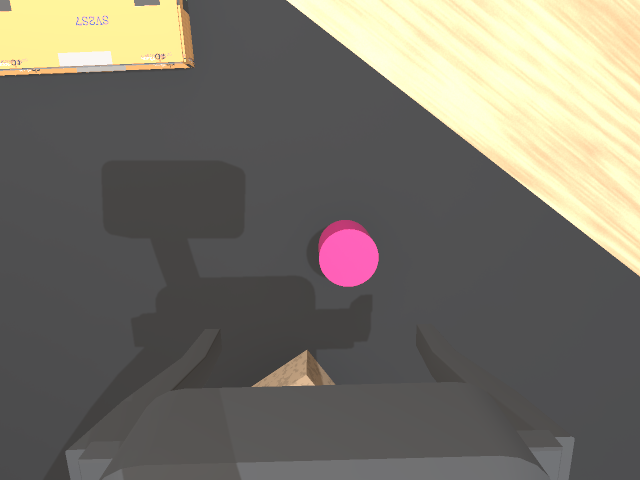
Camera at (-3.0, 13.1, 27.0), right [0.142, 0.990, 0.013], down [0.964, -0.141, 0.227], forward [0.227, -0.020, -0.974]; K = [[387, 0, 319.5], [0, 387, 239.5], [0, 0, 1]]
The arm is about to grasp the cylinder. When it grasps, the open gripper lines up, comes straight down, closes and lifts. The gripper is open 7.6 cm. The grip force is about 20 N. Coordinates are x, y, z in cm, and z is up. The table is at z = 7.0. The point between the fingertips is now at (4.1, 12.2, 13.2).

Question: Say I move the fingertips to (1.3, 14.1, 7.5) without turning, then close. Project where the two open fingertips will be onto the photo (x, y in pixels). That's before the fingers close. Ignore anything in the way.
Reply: (271, 231) and (419, 228)

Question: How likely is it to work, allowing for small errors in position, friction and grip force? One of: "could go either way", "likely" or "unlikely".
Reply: could go either way

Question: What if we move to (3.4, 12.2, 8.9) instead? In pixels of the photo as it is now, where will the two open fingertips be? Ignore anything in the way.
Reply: (238, 284) and (392, 281)

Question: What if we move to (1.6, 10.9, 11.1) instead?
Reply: (191, 267) and (368, 263)

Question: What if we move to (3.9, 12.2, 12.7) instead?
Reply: (223, 329) and (412, 324)

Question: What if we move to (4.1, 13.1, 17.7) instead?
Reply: (214, 414) and (490, 407)
